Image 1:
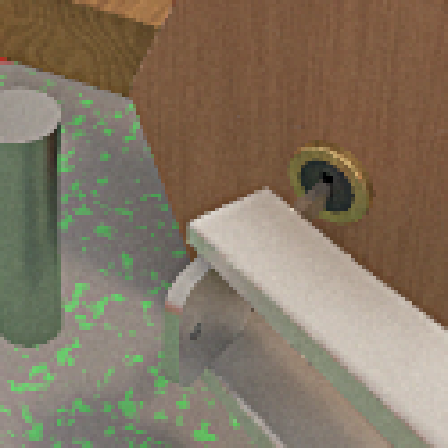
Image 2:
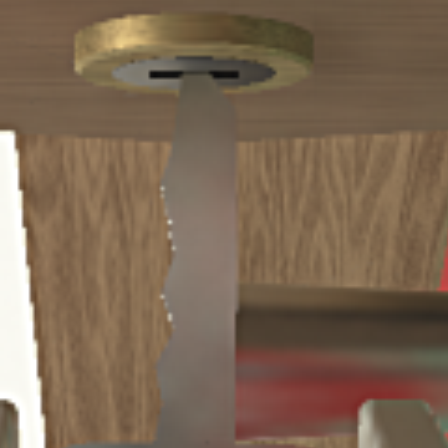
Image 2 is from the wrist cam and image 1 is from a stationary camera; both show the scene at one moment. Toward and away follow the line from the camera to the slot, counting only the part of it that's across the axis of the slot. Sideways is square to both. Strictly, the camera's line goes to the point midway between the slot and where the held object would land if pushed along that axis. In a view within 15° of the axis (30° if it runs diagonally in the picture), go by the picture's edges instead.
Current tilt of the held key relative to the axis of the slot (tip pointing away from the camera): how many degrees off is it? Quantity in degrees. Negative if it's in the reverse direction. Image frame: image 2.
0.0

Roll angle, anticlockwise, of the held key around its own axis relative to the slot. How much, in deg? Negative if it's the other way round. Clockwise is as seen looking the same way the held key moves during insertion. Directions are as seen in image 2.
0.0

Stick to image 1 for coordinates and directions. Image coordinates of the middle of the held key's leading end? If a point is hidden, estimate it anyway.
[325, 187]

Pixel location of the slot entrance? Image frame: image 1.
[326, 186]

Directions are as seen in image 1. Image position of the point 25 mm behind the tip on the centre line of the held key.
[257, 256]

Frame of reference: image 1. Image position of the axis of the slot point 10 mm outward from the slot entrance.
[300, 214]

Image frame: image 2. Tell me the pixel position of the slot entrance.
[193, 73]

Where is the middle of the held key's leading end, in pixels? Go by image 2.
[194, 75]

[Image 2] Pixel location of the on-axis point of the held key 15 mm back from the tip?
[192, 270]

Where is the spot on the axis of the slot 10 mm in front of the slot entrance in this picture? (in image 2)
[194, 202]

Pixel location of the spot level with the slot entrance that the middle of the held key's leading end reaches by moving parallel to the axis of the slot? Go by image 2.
[194, 73]

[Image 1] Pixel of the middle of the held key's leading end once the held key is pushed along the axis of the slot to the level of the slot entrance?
[326, 186]

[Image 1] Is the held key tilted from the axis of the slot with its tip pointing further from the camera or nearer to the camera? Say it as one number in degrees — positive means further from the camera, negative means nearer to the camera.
+0.6

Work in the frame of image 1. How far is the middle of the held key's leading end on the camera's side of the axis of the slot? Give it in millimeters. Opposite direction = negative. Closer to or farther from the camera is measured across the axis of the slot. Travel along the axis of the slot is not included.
0

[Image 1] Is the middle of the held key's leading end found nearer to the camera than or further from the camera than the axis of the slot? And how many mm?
0 mm
